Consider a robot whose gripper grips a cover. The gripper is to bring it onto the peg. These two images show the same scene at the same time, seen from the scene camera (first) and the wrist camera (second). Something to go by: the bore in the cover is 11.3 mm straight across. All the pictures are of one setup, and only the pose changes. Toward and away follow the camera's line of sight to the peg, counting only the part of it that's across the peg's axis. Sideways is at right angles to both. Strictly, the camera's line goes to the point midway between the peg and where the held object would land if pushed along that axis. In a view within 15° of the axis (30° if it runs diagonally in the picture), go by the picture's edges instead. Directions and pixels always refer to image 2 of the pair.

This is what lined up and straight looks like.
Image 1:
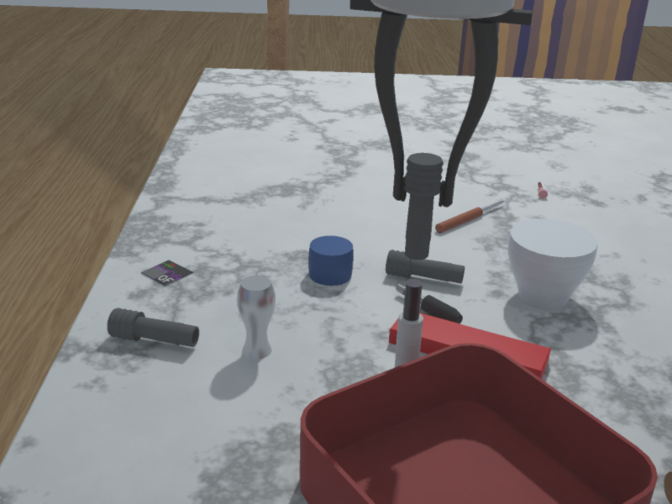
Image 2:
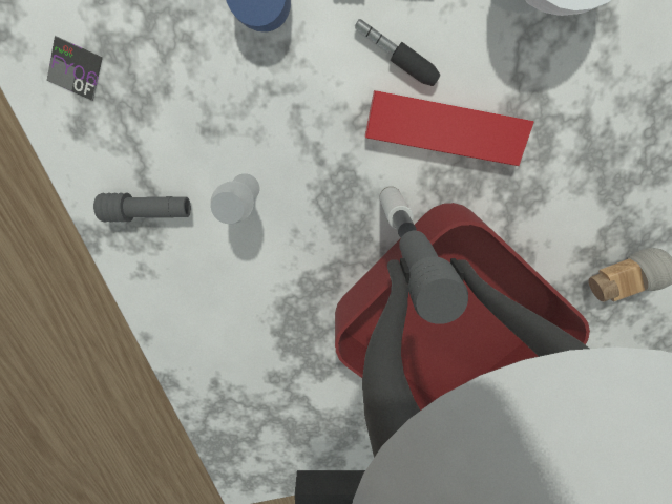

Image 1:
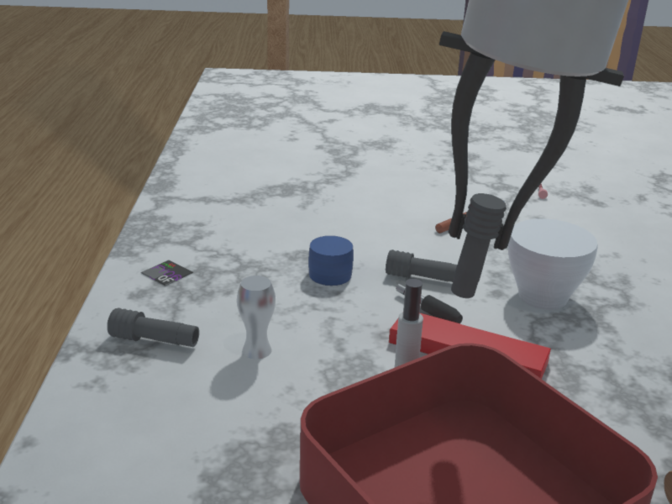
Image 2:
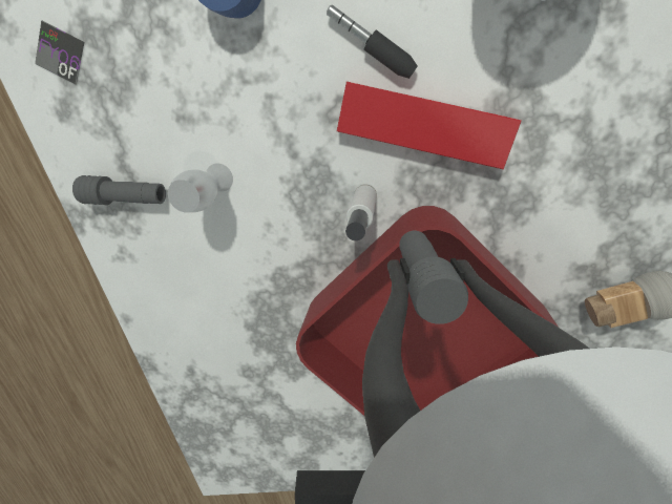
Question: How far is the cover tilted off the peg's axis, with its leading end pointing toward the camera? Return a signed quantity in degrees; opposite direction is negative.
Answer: 0

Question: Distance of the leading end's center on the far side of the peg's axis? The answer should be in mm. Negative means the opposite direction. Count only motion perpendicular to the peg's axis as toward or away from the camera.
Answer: 3.9

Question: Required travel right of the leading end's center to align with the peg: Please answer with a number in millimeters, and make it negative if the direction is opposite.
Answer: -30.5
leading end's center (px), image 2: (413, 243)
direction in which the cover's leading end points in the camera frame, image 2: [0.00, -0.37, 0.93]
